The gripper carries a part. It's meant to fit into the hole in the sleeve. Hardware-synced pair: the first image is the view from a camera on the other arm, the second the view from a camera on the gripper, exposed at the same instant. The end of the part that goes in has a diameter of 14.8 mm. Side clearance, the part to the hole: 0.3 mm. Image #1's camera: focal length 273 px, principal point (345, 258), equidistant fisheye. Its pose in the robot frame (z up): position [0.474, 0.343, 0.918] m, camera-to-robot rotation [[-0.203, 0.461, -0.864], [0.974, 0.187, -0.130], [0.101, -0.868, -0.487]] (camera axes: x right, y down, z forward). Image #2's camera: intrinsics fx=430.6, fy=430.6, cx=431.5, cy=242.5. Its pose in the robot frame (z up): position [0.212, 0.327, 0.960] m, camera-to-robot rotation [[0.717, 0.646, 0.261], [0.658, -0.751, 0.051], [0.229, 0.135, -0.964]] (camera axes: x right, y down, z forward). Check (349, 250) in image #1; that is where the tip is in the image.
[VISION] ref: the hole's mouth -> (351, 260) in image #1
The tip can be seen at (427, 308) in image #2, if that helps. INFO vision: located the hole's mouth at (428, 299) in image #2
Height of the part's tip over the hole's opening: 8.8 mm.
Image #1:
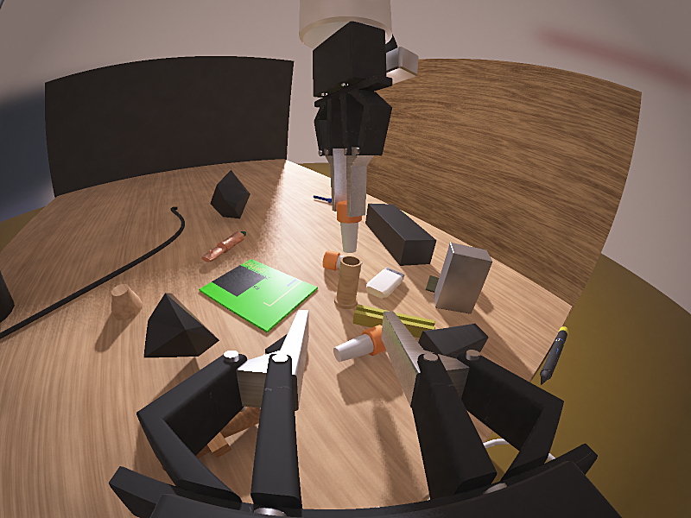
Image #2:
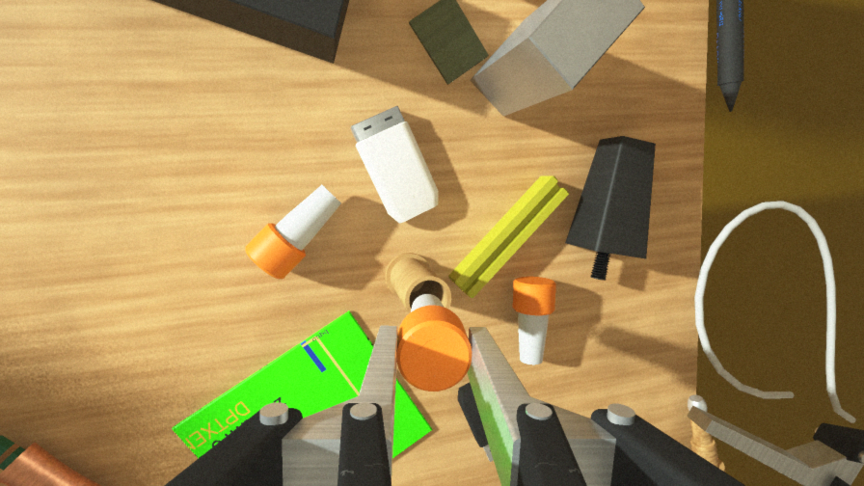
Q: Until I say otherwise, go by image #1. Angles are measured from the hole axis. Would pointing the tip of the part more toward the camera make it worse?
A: Yes
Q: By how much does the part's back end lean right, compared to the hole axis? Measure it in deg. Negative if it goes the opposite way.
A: -7
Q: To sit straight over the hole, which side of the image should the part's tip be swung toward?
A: Left
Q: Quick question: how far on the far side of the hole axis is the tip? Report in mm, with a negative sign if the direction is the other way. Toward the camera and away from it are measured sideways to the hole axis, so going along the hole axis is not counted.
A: 1
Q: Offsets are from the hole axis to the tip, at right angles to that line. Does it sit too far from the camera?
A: Yes.
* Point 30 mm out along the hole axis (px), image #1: (355, 229)
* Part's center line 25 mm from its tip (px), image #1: (349, 222)
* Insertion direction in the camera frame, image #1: [-0.10, 0.87, 0.49]
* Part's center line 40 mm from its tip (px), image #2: (434, 355)
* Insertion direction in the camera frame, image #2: [-0.23, -0.13, 0.96]
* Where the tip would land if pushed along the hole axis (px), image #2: (422, 302)
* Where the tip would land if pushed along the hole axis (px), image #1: (348, 259)
